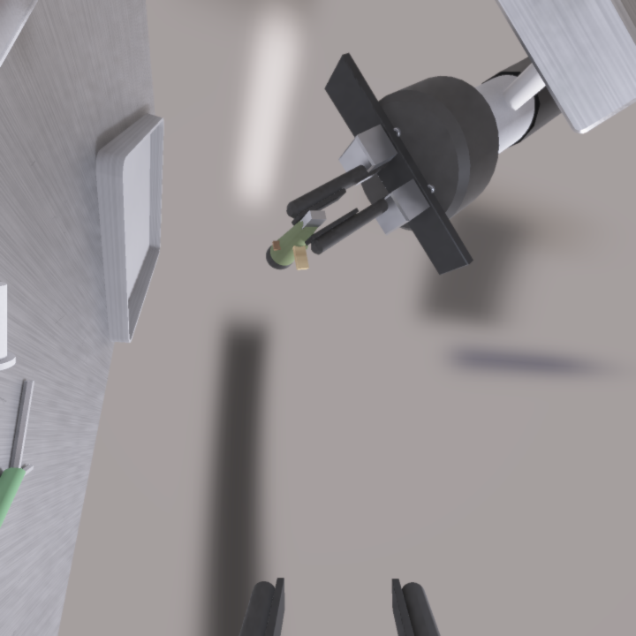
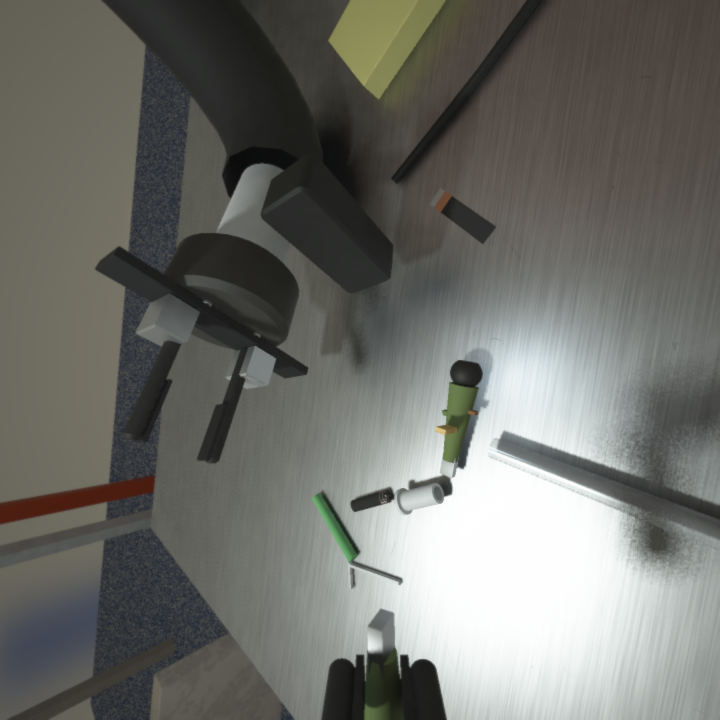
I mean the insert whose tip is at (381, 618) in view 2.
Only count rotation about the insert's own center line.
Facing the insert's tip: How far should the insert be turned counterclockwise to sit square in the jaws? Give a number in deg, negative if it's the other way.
26.3
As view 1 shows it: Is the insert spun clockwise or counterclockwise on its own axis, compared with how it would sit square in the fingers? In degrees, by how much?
clockwise, 26.3°
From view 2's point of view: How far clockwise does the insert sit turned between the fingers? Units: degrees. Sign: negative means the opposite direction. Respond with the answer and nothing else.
26.3
